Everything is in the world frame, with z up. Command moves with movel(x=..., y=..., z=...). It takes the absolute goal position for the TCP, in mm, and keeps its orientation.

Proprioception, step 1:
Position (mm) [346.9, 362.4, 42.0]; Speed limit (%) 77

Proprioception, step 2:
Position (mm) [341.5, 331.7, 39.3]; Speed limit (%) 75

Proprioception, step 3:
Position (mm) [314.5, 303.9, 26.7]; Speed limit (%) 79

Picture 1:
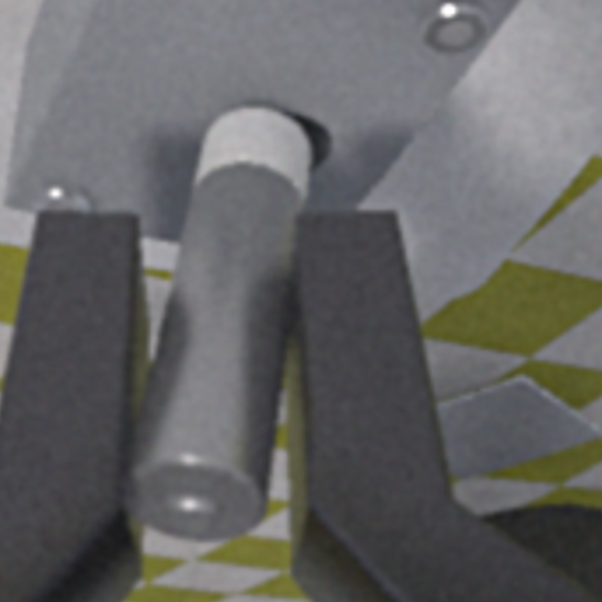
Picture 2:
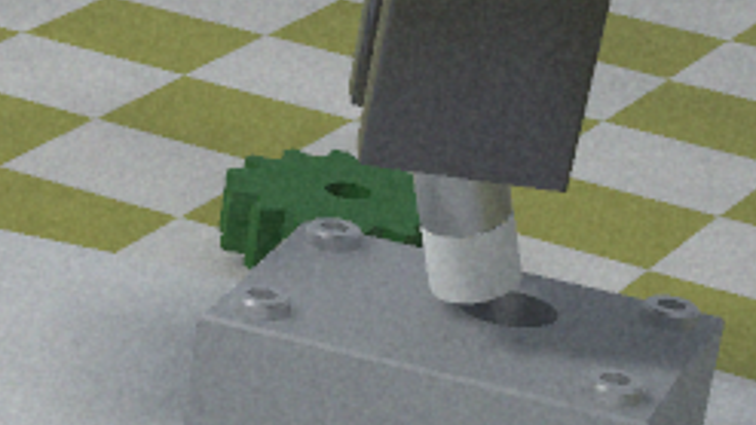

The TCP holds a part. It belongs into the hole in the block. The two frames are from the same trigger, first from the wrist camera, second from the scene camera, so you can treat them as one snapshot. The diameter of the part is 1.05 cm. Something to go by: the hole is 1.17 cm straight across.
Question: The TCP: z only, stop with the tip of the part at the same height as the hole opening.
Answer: movel(x=314.5, y=303.9, z=23.2)
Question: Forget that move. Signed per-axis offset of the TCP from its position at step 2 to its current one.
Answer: [-27.0, -27.8, -12.6]
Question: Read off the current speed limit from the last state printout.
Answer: 79%
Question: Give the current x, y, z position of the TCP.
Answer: [314.5, 303.9, 26.7]
